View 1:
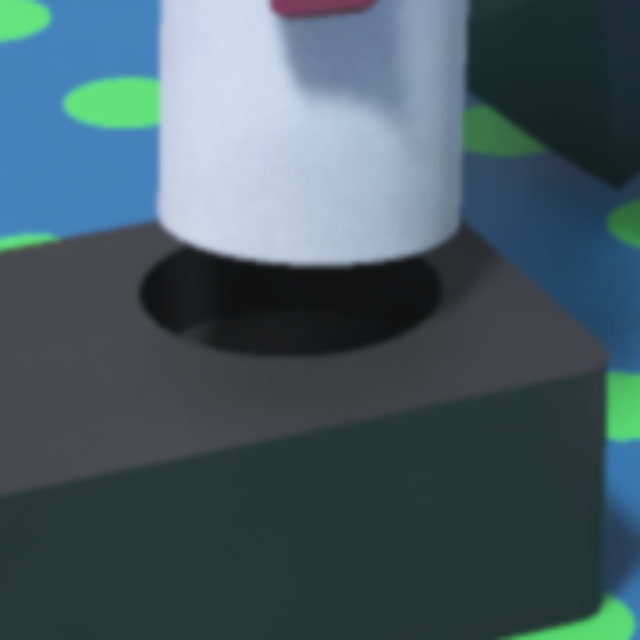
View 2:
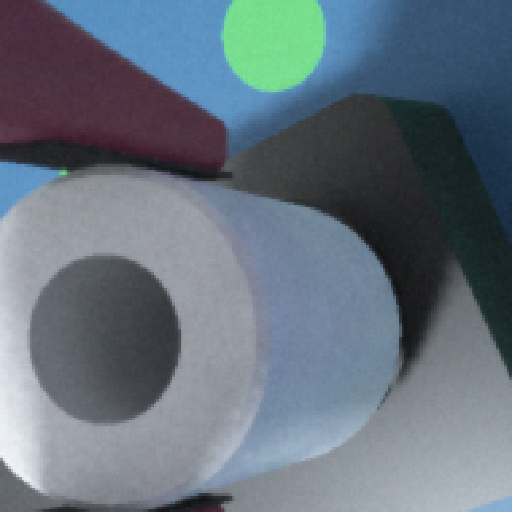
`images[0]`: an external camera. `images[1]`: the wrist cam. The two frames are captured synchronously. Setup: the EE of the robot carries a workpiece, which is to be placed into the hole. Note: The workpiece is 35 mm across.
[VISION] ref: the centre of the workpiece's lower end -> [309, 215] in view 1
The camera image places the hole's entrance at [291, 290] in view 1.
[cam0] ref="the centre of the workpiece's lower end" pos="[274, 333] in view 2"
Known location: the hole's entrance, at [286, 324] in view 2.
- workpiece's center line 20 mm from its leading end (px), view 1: [313, 51]
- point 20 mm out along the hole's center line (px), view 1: [288, 134]
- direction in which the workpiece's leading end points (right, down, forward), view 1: [-0.04, 0.93, 0.37]
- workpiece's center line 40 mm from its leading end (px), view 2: [140, 338]
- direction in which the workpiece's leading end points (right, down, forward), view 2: [0.33, 0.00, 0.95]
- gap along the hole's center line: 0.96 cm
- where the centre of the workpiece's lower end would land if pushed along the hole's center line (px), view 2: [300, 324]
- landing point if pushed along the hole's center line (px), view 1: [310, 289]
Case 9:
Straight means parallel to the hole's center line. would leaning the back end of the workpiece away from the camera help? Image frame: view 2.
yes
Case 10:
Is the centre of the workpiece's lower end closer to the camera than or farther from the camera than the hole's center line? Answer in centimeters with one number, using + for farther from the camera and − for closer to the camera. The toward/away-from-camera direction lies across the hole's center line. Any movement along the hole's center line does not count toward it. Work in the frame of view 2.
-0.22
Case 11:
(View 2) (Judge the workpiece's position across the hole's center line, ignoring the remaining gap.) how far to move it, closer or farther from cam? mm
farther, 2.2 mm
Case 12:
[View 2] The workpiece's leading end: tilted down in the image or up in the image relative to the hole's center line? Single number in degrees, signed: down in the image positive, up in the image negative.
6
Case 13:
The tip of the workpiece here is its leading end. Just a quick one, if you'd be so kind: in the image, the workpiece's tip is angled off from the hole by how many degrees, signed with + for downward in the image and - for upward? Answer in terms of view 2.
+6°
